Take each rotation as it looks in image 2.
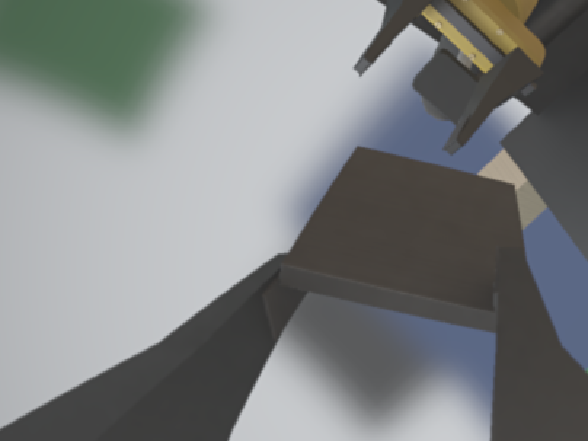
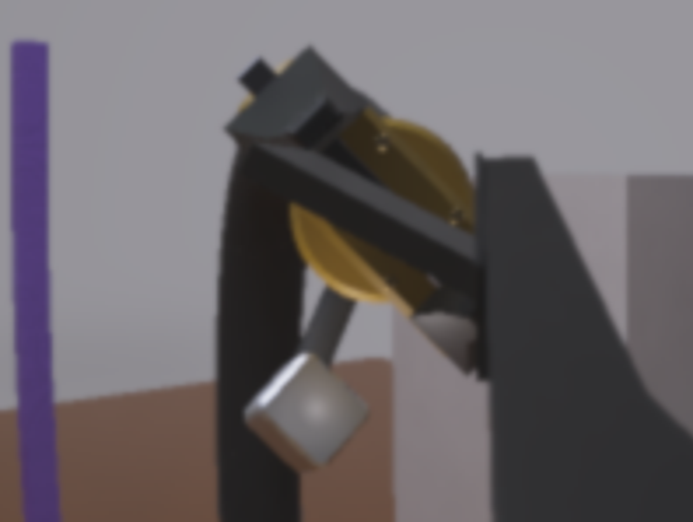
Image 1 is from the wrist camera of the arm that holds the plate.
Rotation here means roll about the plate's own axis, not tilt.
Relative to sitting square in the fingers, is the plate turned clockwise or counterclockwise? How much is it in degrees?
Counterclockwise, 18°
